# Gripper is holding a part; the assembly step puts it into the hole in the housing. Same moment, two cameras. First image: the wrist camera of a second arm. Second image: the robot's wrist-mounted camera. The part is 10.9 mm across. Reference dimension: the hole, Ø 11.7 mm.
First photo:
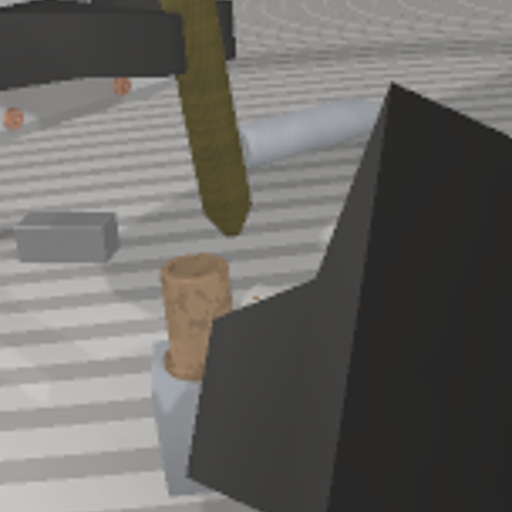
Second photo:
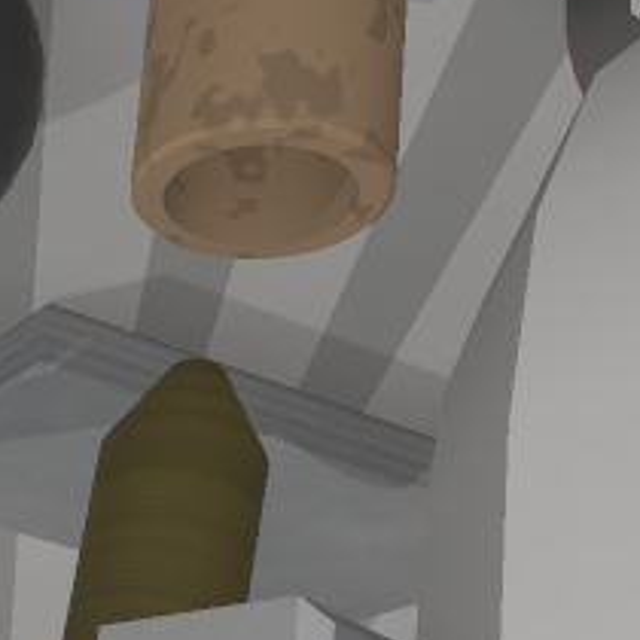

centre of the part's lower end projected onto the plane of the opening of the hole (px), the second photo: (207, 272)
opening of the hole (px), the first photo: (193, 266)
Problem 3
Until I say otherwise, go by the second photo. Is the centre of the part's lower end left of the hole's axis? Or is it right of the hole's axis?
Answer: left
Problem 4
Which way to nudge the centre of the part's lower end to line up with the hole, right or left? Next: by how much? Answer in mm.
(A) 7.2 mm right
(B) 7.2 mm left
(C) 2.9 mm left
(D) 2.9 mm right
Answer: D
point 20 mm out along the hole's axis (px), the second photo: (235, 496)
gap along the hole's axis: 7.5 mm
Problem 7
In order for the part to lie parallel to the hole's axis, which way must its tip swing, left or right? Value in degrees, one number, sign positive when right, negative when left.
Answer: -4
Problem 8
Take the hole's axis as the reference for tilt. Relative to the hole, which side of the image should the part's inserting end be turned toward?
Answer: Left
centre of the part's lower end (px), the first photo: (232, 233)
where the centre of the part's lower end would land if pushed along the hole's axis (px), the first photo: (236, 265)
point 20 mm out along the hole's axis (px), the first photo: (183, 182)
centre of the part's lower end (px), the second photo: (198, 373)
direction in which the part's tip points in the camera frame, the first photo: [0.13, 0.88, 0.45]
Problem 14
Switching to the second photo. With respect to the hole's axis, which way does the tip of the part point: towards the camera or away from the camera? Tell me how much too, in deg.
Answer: away, 6°
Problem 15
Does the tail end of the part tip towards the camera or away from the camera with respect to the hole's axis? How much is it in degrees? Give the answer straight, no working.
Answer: towards, 6°
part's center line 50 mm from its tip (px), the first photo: (190, 16)
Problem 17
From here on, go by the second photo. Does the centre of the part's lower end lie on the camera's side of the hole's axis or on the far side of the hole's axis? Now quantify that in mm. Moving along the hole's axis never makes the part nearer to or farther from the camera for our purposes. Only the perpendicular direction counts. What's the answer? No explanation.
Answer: far side, 9.4 mm
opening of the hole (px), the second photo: (259, 198)
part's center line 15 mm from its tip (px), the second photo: (162, 572)
